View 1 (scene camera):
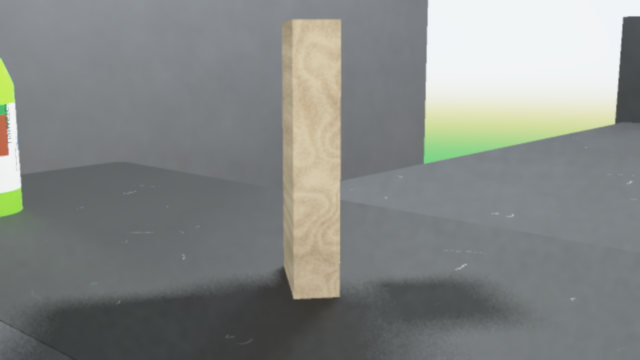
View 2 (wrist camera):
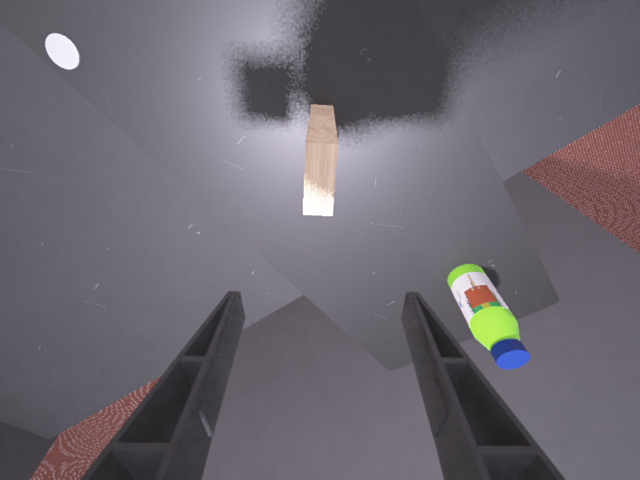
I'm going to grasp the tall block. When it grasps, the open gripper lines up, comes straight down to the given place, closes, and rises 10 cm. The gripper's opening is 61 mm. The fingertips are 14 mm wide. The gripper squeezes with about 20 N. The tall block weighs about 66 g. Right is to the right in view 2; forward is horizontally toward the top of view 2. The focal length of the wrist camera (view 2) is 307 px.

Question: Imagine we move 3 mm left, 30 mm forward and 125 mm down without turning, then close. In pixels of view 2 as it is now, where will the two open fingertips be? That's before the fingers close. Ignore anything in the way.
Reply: (272, 133) and (364, 133)

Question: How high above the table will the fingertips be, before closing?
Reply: 89 mm

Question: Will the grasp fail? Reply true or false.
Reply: false

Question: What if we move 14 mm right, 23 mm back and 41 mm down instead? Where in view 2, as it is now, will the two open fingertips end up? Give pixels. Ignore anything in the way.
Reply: (291, 279) and (406, 279)

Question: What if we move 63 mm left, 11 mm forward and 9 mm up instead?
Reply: (48, 298) and (226, 299)

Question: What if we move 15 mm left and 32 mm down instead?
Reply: (225, 253) and (355, 254)

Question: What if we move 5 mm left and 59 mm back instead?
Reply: (250, 389) and (375, 390)

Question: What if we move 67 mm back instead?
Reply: (261, 399) and (382, 400)

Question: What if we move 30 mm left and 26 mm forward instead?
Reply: (143, 249) and (324, 249)

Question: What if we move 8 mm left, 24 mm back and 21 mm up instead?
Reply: (217, 390) and (383, 391)
